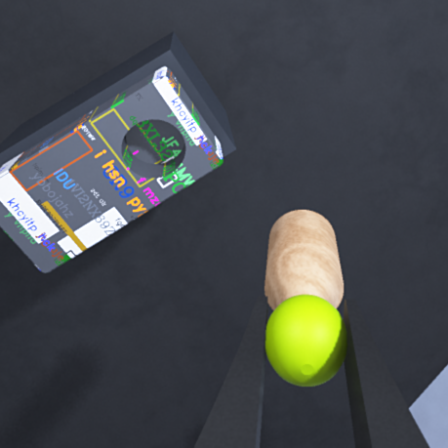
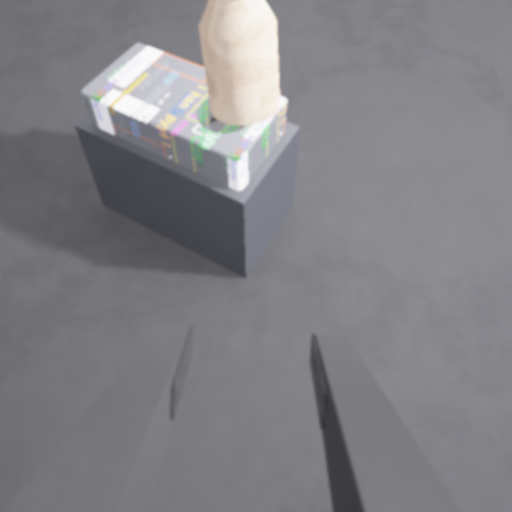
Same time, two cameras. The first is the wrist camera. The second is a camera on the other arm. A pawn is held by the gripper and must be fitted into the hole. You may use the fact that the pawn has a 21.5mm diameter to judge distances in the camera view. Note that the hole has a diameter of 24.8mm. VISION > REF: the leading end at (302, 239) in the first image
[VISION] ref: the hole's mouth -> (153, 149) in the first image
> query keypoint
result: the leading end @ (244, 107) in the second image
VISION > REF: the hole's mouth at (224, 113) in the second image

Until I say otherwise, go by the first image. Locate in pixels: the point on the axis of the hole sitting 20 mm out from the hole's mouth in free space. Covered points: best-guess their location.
(150, 168)
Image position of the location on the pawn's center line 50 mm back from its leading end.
(306, 347)
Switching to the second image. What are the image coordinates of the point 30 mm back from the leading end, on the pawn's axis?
(236, 13)
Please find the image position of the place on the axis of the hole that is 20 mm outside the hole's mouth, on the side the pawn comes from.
(222, 78)
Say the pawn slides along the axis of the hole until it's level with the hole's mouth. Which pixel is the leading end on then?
(246, 205)
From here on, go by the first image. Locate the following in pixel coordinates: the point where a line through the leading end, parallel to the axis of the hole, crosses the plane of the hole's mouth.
(275, 177)
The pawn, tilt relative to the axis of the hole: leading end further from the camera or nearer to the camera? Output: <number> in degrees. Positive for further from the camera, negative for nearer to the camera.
4
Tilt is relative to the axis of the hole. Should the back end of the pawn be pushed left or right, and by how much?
Right, 11°
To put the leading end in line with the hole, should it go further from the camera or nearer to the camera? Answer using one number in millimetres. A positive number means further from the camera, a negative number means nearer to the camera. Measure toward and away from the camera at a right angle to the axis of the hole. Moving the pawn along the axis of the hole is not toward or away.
-21.3
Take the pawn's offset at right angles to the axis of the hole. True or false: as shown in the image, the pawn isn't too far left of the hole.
True
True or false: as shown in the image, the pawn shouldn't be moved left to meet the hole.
False
